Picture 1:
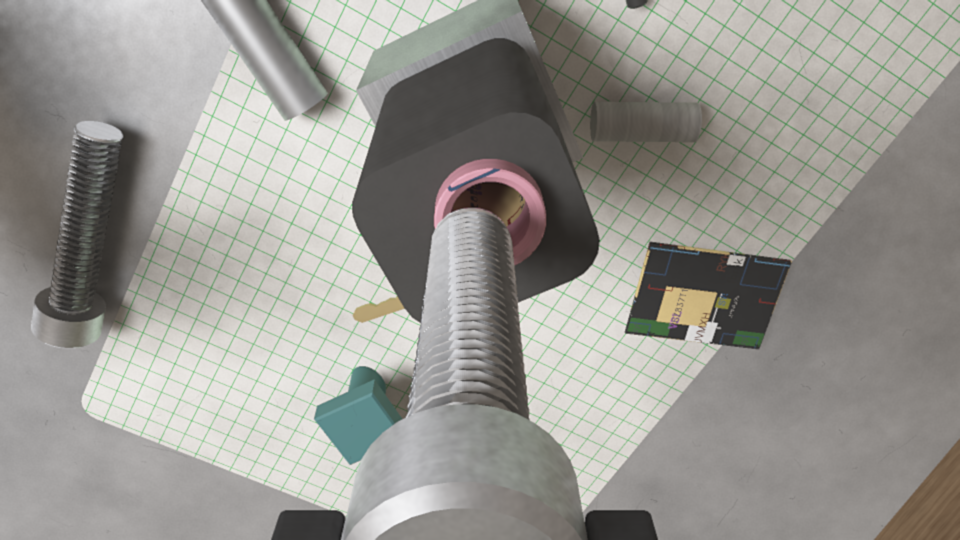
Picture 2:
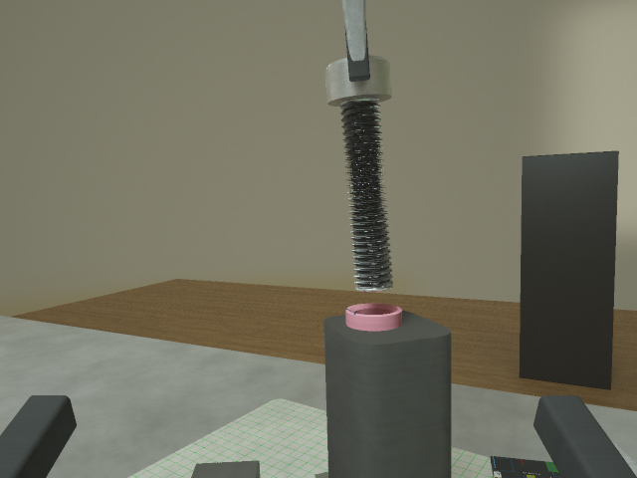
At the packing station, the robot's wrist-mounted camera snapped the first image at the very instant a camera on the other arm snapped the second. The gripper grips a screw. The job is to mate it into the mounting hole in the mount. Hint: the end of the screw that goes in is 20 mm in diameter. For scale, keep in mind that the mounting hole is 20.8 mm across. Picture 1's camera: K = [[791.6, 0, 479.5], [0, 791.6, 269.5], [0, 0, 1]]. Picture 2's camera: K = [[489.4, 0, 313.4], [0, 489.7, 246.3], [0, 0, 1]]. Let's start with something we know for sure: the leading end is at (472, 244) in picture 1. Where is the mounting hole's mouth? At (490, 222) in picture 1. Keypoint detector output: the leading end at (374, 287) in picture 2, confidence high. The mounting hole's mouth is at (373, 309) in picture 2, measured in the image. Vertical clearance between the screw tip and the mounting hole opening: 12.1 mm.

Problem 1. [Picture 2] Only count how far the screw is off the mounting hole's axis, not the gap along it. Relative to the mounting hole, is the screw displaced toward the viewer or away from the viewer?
Toward the viewer

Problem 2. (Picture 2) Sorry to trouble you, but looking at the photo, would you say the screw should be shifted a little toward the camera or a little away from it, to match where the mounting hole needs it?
away

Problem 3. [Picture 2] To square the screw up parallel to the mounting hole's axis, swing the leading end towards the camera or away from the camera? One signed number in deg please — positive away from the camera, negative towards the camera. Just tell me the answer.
-1

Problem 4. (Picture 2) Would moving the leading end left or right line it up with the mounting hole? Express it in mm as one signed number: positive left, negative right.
0

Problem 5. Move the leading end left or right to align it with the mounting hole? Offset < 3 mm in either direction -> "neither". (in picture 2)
neither
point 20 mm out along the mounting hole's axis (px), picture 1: (493, 256)
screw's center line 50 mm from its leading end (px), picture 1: (469, 346)
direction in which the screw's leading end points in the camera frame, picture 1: [0.00, -0.41, 0.91]
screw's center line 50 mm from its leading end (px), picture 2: (366, 188)
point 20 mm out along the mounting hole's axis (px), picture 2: (372, 270)
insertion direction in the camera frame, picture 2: [0.03, 0.99, 0.10]
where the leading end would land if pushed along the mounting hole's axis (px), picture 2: (374, 311)
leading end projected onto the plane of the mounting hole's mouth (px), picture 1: (471, 223)

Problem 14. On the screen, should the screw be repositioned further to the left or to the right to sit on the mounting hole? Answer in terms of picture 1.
It should be repositioned further to the right.

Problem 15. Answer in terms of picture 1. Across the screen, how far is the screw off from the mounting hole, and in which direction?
5 mm to the left

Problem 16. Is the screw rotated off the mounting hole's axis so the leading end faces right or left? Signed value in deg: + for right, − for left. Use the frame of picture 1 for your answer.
1

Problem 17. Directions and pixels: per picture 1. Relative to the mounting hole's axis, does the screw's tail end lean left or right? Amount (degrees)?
left, 1 degree

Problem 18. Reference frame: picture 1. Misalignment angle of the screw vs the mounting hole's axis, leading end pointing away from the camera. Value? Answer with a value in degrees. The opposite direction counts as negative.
3

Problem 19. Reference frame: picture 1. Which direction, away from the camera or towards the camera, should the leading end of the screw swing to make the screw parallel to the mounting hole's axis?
towards
